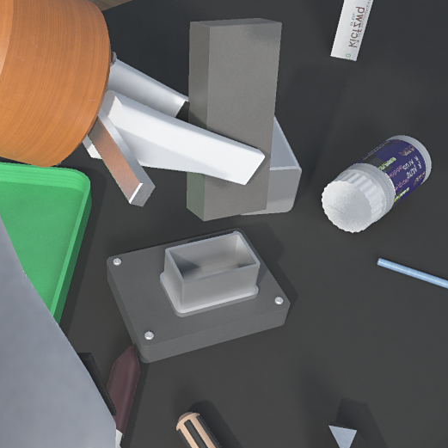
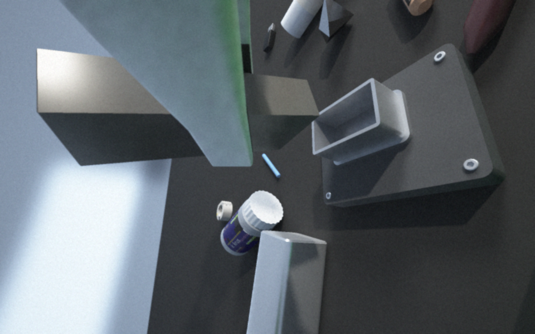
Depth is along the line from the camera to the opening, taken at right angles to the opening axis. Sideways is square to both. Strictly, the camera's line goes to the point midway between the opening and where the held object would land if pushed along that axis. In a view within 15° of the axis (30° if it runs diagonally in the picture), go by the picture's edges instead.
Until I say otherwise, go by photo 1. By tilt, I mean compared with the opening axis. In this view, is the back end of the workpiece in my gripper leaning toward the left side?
Yes
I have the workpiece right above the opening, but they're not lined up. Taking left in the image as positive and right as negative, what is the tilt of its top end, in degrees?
5.0°
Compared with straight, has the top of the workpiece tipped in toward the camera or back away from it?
It has tipped 17.7 degrees back away from the camera.
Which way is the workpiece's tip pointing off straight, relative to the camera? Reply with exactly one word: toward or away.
toward
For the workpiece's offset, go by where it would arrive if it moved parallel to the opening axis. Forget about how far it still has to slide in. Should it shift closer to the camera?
Yes
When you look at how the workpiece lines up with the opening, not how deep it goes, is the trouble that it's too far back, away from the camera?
Yes
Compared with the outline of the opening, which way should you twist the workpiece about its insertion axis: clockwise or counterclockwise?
Twist it clockwise.
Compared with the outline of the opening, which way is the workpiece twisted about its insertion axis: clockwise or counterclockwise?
It's twisted counterclockwise.
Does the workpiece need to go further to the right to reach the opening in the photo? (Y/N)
N
